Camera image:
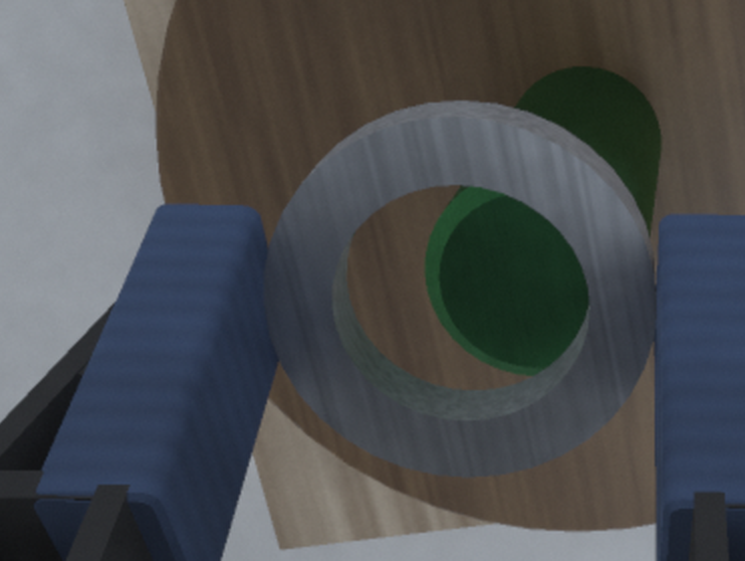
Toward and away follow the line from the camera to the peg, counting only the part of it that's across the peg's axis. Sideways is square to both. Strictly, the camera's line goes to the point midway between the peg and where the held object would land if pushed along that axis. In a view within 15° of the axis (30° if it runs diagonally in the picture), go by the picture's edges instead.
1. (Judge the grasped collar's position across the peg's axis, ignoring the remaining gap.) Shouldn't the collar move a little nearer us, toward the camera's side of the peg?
No
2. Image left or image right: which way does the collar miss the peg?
Image left
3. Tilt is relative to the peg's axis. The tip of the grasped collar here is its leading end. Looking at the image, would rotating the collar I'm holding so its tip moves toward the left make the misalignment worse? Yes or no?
Yes
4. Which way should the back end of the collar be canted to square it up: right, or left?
It should be canted left.
